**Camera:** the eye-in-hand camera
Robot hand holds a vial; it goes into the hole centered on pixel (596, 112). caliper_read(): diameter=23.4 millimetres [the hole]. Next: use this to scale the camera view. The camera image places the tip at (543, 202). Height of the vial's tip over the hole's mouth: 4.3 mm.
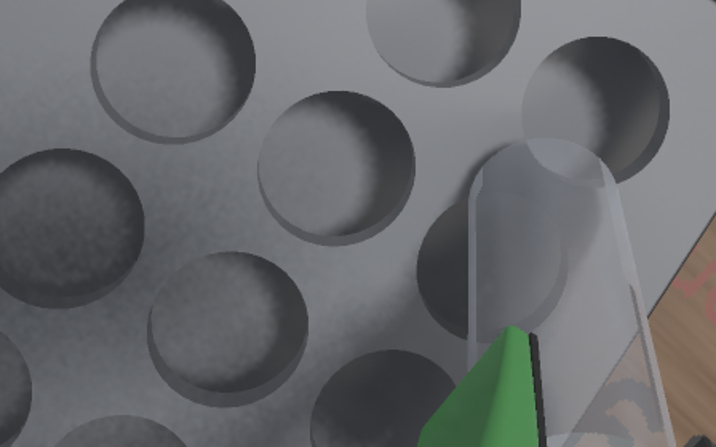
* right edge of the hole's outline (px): (670, 110)
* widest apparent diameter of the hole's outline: 153 px
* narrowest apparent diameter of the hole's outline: 146 px
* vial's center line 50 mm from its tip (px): (568, 427)
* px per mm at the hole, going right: 6.4
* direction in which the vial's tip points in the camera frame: [-0.02, -0.31, 0.95]
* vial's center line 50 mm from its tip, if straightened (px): (631, 311)
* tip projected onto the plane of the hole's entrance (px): (538, 195)

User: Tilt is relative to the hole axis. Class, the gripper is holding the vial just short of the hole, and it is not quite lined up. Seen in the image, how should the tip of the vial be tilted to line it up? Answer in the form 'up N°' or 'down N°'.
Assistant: down 16°

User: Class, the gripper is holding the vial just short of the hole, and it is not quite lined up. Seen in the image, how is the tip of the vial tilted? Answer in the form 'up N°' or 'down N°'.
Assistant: up 16°

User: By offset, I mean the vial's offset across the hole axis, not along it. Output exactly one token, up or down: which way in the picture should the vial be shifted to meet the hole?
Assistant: up

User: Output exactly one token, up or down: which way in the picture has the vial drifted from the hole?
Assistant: down

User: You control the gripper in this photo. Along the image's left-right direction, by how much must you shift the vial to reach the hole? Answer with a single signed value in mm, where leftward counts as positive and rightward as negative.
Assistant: -9 mm

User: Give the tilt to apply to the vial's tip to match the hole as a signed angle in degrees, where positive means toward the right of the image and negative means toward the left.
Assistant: -7°
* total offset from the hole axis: 15 mm
